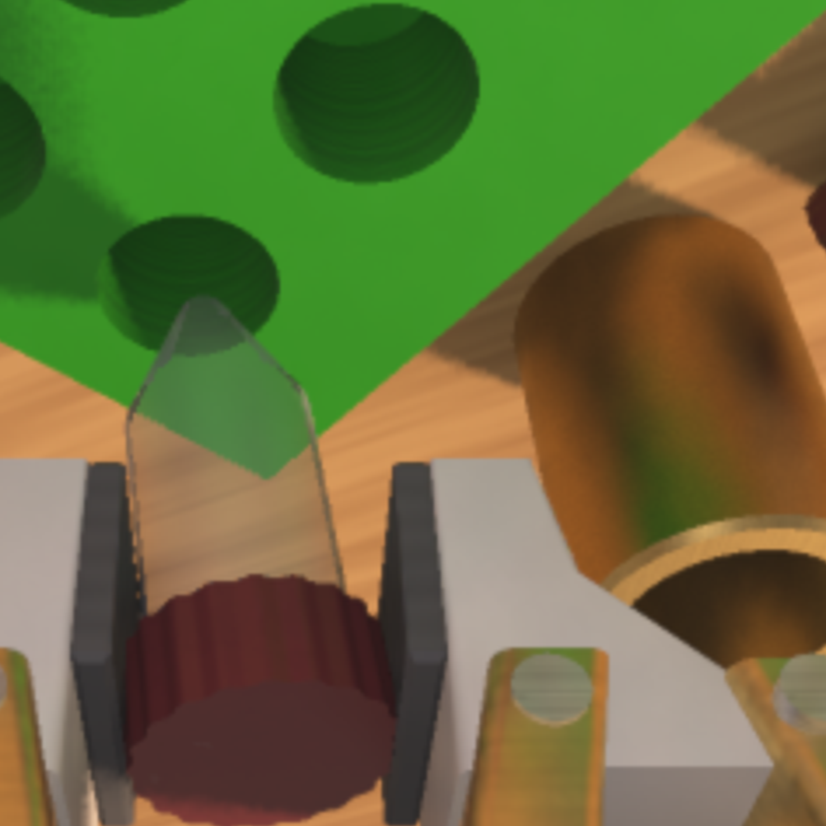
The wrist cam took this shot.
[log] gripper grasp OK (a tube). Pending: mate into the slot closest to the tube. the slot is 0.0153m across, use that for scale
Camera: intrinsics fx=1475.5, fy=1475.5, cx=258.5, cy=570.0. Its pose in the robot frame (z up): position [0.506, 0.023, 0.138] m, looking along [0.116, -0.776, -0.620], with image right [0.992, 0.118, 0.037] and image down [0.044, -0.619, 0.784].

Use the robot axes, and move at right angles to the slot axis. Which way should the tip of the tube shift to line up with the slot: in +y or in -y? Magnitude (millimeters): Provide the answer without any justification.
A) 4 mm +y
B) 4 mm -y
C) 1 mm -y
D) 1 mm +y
D
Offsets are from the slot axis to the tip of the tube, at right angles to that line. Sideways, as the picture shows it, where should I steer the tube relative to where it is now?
Further left
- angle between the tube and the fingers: 7 degrees
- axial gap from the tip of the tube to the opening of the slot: 1 mm
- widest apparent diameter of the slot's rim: 183 px
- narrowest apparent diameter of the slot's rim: 141 px
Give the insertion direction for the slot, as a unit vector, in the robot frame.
[0.00, 0.00, -1.00]
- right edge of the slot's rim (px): [279, 288]
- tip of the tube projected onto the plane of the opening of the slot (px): [201, 301]
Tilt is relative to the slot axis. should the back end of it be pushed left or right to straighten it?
left
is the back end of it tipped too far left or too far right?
right
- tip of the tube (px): [202, 312]
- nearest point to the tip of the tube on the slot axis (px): [188, 300]
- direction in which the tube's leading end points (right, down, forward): [-0.12, -0.78, 0.62]
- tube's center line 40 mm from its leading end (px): [259, 712]
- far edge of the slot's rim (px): [189, 356]
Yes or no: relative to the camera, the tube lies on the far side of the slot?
Yes
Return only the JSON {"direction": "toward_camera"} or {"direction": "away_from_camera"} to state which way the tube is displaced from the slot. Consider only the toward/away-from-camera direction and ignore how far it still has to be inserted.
{"direction": "away_from_camera"}
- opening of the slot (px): [188, 288]
